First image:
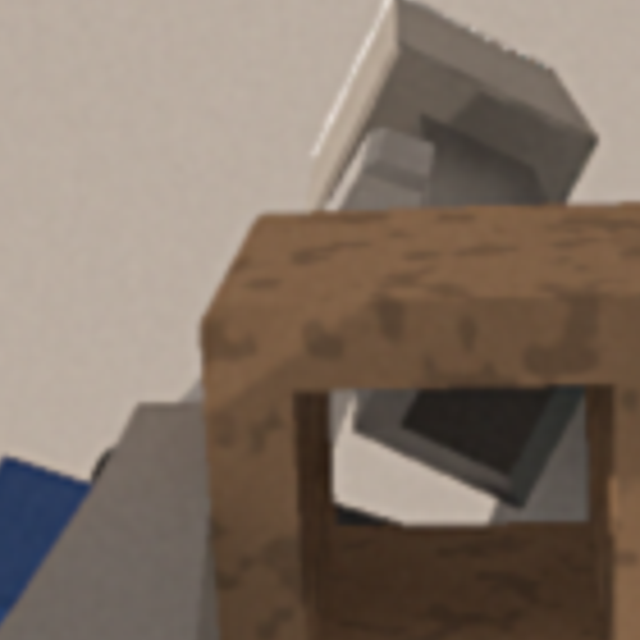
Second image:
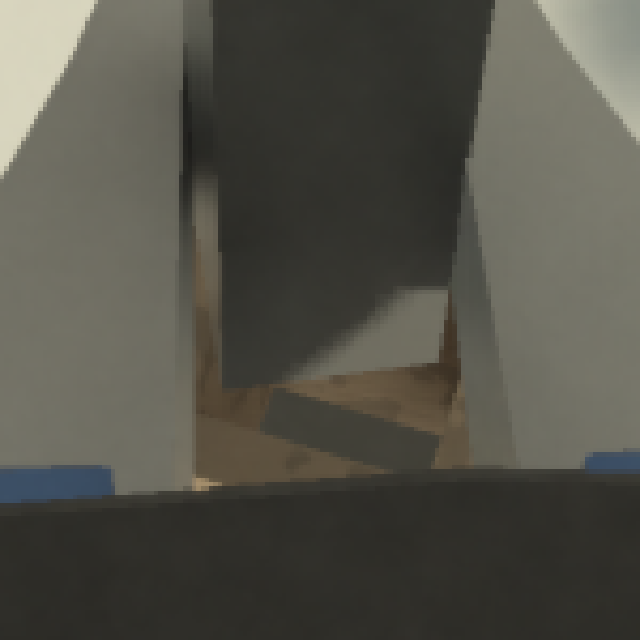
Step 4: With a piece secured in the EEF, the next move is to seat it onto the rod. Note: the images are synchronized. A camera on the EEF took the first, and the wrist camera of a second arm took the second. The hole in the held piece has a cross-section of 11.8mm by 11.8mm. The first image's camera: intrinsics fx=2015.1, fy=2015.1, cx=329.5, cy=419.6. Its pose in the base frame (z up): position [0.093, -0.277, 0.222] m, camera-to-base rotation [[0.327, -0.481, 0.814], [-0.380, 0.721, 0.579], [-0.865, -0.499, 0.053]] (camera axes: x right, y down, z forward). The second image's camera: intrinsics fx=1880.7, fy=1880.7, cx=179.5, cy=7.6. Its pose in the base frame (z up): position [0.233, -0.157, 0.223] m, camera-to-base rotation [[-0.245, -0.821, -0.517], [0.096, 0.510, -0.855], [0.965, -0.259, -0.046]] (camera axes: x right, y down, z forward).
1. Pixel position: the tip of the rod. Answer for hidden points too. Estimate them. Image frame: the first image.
[481, 399]
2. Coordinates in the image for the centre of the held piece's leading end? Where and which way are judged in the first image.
[457, 402]
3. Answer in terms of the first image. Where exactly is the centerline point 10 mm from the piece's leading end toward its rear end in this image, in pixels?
[457, 468]
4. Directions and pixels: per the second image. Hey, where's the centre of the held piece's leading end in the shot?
[341, 338]
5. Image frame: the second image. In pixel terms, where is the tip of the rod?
[310, 302]
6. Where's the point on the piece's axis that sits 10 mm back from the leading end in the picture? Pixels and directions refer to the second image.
[341, 434]
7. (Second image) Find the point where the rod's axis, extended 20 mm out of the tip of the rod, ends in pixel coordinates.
[301, 490]
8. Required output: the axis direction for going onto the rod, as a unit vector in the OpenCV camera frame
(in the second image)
[-0.03, -0.63, -0.78]
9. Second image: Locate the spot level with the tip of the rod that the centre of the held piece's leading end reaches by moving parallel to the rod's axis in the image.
[345, 288]
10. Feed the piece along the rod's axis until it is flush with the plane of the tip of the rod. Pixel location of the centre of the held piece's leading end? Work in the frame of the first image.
[454, 376]
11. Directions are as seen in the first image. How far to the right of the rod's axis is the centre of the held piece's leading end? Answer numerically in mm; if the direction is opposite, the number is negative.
-1
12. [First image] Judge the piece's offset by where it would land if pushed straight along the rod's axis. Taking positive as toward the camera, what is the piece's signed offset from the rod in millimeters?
+1 mm
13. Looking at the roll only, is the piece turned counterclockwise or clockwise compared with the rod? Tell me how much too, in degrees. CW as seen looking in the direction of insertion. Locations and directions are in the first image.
Counterclockwise, 28 degrees
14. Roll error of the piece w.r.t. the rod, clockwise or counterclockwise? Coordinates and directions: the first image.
Counterclockwise
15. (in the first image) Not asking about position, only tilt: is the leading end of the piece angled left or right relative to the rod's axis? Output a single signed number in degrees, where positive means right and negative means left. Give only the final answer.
2
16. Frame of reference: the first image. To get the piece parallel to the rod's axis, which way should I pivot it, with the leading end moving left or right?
Left
